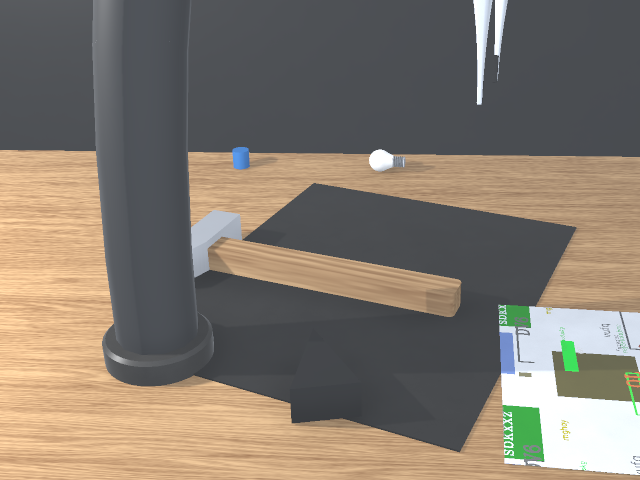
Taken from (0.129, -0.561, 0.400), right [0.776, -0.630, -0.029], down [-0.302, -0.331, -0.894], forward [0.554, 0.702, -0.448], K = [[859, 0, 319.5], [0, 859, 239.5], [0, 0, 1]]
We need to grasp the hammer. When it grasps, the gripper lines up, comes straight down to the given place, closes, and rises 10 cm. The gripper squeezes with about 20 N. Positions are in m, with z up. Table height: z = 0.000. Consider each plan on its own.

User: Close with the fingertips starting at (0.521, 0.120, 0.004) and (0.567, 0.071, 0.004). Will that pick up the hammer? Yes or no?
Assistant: No

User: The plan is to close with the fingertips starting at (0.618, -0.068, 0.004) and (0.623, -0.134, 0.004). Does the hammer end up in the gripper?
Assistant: No

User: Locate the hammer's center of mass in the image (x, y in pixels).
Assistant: (218, 248)
